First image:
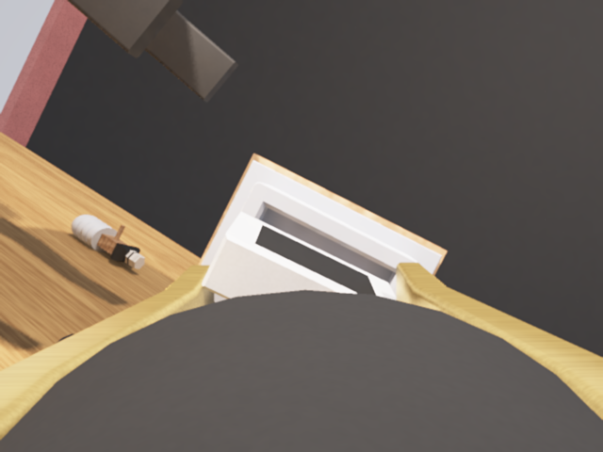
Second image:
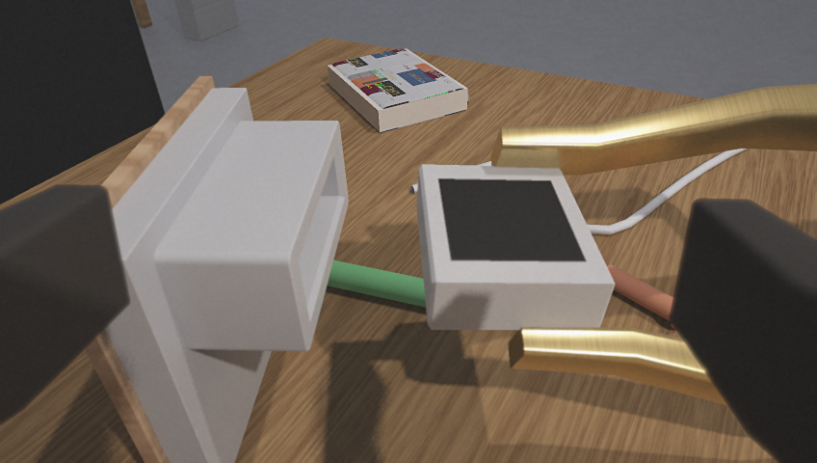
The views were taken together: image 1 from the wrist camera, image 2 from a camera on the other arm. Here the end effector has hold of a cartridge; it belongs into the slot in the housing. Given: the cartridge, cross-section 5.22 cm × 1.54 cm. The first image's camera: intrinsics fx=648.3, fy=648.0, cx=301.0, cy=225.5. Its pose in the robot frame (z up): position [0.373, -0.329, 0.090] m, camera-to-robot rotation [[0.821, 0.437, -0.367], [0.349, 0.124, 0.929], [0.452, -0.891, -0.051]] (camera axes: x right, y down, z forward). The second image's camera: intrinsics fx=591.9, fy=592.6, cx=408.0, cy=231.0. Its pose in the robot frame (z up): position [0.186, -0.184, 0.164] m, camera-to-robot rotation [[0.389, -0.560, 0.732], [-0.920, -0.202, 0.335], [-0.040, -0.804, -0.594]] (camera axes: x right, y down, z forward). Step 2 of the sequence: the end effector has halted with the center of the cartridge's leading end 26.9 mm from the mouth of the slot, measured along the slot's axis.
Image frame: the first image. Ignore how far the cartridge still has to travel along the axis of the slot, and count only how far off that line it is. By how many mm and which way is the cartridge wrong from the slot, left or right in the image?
4 mm left
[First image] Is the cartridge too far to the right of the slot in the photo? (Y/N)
N
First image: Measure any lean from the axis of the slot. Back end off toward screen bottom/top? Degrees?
Toward screen bottom, 7°
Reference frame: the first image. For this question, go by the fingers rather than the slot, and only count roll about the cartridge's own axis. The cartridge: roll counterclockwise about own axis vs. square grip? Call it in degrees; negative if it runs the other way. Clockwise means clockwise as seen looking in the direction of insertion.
-27
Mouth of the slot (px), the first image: (320, 260)
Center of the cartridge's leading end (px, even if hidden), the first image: (304, 268)
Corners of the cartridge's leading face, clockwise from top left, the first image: (242, 215), (384, 283), (364, 319), (224, 252)
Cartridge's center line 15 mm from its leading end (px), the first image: (304, 279)
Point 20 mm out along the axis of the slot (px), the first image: (318, 265)
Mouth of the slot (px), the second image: (325, 223)
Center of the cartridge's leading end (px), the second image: (422, 238)
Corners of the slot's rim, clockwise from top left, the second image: (338, 149), (343, 195), (310, 314), (300, 262)
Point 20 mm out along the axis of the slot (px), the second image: (397, 224)
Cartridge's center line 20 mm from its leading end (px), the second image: (496, 239)
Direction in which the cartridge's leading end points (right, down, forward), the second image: [-1.00, -0.01, -0.06]
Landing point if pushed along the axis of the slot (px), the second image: (324, 237)
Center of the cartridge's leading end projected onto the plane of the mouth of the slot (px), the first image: (308, 261)
